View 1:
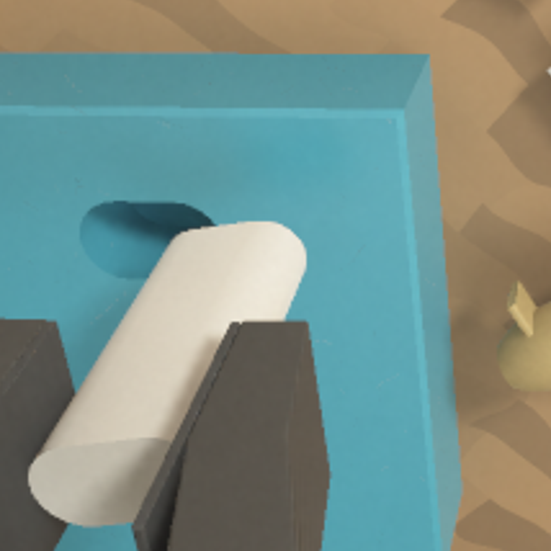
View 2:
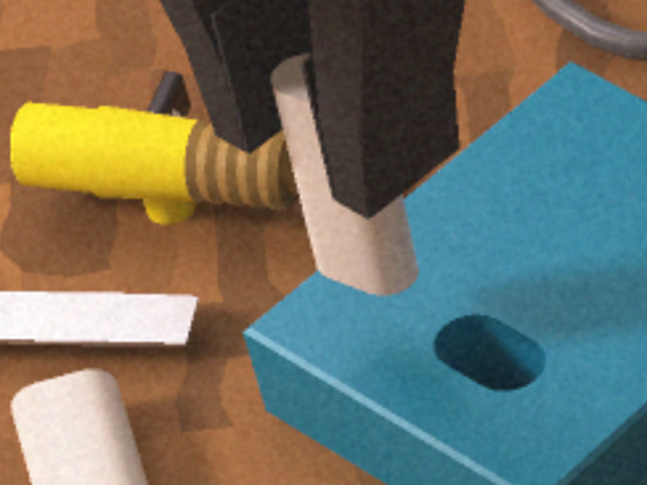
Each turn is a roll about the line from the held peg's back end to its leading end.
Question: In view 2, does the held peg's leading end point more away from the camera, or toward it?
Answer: away

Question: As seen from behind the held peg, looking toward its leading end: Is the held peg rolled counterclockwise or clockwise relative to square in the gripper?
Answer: counterclockwise

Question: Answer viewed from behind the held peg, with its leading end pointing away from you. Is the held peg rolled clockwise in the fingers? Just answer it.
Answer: no

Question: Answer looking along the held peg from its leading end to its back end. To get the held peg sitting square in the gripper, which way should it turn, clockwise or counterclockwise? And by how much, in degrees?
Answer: 9° counterclockwise

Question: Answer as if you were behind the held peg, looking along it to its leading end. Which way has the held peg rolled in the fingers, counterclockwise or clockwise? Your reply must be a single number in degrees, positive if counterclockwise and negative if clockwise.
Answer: 9
